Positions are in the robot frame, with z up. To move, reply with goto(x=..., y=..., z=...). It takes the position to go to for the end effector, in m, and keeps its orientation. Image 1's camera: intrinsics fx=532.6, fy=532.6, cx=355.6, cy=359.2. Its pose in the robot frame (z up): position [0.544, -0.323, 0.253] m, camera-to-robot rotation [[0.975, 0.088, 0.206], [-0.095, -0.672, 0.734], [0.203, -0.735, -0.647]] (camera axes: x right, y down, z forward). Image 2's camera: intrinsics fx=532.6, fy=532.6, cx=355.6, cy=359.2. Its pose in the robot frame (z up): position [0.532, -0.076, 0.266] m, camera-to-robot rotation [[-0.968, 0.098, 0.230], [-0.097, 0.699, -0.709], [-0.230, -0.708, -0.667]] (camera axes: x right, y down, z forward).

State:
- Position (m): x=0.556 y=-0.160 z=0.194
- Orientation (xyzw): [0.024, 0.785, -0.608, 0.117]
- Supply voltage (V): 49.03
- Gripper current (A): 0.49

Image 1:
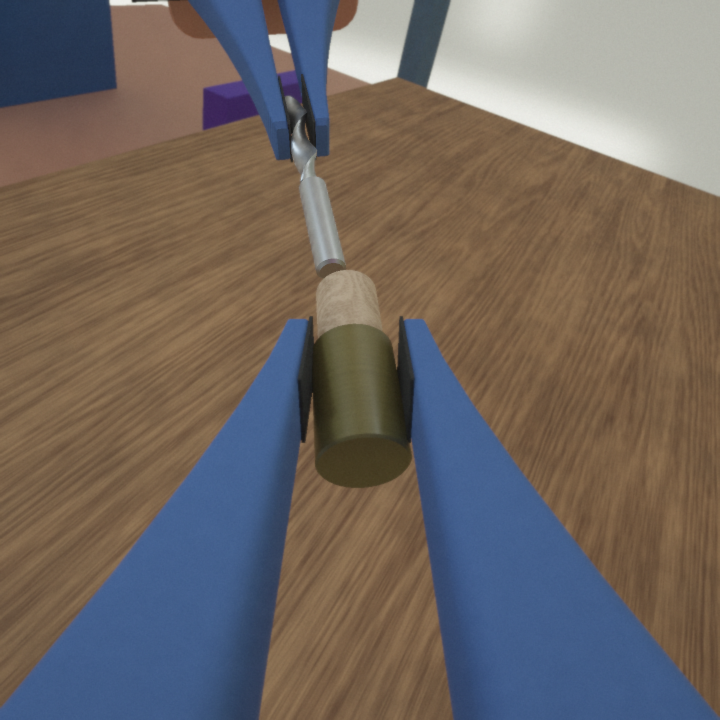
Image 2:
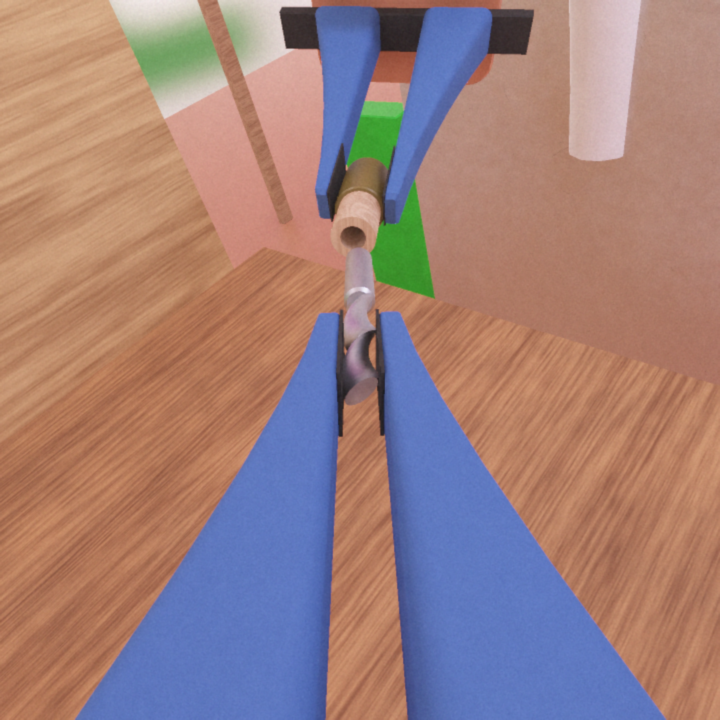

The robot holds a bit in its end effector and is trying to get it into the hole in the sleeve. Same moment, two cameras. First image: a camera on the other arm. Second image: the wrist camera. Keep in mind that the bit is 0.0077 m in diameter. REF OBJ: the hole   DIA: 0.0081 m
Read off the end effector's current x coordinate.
0.556

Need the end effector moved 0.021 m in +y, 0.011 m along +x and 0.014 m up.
goto(x=0.567, y=-0.139, z=0.208)

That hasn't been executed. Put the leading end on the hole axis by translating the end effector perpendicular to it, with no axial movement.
goto(x=0.559, y=-0.160, z=0.196)
